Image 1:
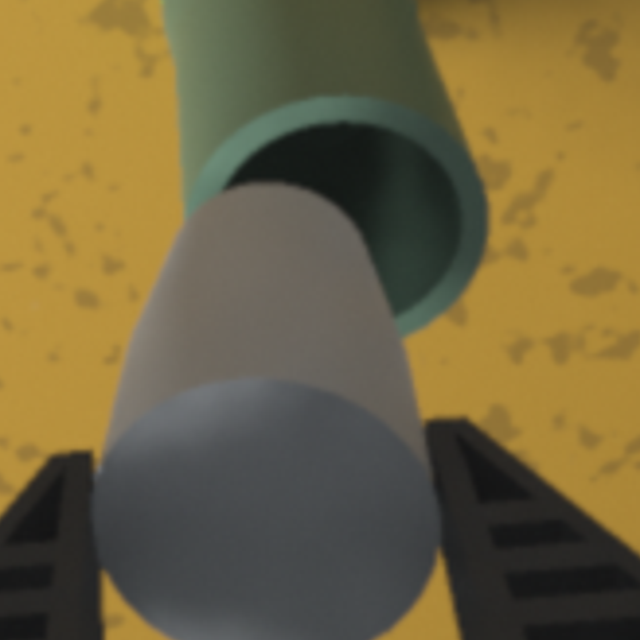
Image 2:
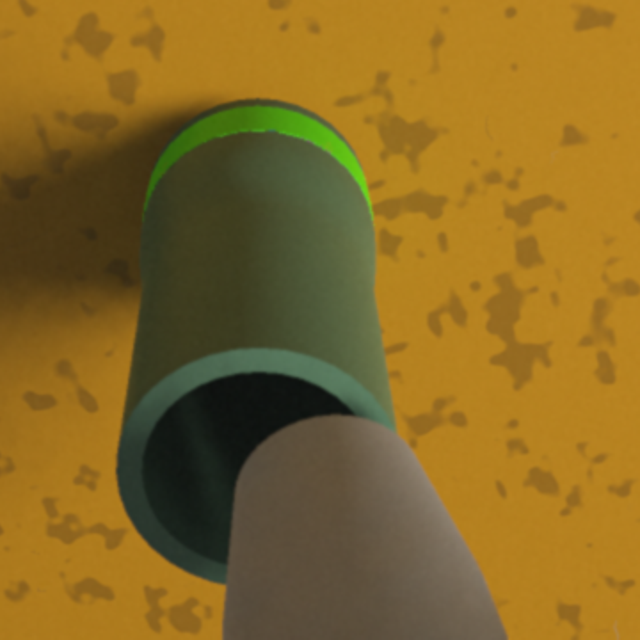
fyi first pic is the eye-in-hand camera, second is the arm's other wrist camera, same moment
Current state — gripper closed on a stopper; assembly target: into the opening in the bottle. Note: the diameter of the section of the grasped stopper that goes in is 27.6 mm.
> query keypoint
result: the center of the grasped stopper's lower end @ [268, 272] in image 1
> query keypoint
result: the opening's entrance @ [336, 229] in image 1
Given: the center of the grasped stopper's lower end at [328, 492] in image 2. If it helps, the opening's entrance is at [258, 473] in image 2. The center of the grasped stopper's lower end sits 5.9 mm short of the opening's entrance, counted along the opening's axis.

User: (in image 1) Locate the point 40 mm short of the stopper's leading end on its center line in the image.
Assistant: [263, 526]
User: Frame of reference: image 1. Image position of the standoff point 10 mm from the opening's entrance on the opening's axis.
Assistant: [348, 283]
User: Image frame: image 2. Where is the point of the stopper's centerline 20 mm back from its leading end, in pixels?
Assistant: [356, 618]
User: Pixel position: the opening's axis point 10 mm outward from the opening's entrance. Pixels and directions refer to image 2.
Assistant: [259, 525]
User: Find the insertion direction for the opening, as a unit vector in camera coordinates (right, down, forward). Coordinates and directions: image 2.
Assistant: [0.00, -0.38, 0.92]
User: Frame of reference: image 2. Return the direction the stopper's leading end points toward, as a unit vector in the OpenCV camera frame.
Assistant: [-0.09, -0.44, 0.89]
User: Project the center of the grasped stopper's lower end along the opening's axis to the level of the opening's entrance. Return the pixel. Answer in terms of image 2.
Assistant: [326, 462]
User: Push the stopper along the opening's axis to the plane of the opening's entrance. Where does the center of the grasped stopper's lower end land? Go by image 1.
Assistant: [264, 241]
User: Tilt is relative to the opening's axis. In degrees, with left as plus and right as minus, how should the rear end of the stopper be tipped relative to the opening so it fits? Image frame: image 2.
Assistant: +5.2°
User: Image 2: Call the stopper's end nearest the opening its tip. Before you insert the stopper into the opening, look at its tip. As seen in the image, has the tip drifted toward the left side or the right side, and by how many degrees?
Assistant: The left side, 5.2 degrees
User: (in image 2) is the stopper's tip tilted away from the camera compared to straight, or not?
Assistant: no
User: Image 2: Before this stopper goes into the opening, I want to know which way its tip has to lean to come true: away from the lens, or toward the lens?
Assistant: Away from the lens
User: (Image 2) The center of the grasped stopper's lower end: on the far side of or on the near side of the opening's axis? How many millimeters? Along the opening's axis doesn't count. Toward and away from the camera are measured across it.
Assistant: Near side, 1 mm
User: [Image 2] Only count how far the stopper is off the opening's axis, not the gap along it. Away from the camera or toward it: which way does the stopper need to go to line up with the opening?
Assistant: away
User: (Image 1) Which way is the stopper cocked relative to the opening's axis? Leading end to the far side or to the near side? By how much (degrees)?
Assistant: Far side, 4.8°
